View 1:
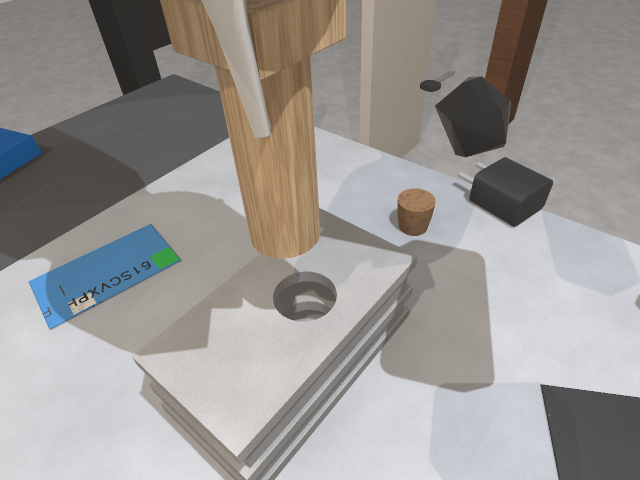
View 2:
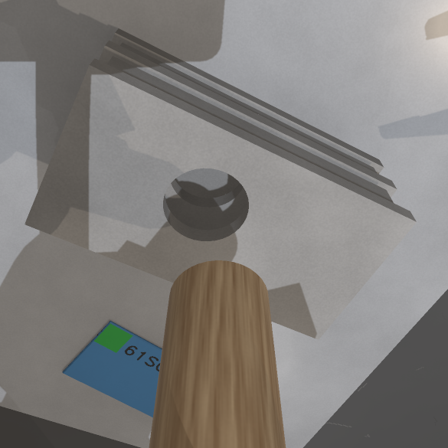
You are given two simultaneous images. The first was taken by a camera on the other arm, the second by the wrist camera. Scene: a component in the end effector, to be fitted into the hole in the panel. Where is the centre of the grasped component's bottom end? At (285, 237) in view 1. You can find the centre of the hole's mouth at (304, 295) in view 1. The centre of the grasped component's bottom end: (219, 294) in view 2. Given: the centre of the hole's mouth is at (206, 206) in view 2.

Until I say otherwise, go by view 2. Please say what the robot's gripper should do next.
Shift the component 4.6 mm left and 3.4 mm towards the camera. Then push it straight in.
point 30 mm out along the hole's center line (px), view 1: (299, 246)
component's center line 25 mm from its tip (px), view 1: (278, 182)
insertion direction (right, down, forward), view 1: [0.04, 0.73, 0.69]
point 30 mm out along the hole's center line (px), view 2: (202, 264)
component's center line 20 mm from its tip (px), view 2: (218, 354)
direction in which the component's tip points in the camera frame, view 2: [-0.01, -0.47, 0.88]
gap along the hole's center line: 38.2 mm
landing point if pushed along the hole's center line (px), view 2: (219, 215)
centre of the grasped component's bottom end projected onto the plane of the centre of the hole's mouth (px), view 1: (294, 302)
